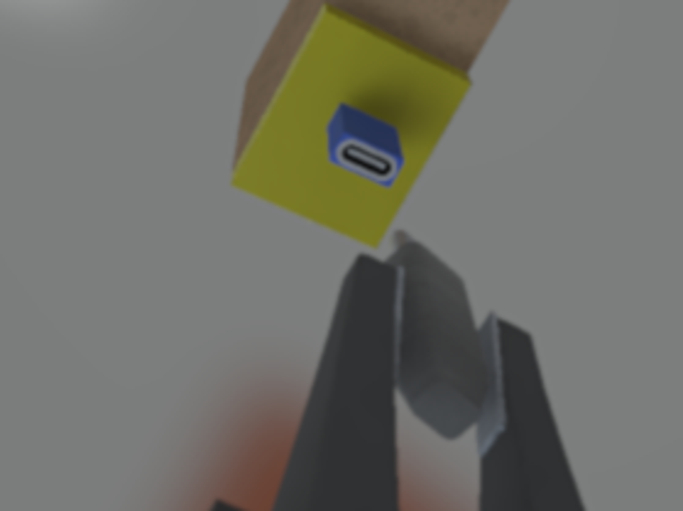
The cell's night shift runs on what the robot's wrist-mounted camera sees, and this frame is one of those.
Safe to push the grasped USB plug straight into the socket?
Not yet. Tilt the grasped USB plug's back end 3 degrees closer to the camera, pivoting on its tip. Turn it 17 degrees counterclockwise, as seen from its back end. Shift the grasped USB plug 4.4 mm left and 0.9 mm closer to the camera. Then push it straight in.

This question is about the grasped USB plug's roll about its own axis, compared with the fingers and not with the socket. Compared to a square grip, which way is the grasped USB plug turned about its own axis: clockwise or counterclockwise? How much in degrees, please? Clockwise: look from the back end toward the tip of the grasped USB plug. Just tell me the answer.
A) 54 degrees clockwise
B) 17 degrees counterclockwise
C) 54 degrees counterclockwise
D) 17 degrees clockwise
D
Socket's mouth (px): (366, 160)
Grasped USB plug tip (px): (413, 249)
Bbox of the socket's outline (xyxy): [341, 144, 391, 175]
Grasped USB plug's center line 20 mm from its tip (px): (431, 341)
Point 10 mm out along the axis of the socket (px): (370, 187)
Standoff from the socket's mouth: 29.4 mm
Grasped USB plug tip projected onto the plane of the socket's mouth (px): (394, 160)
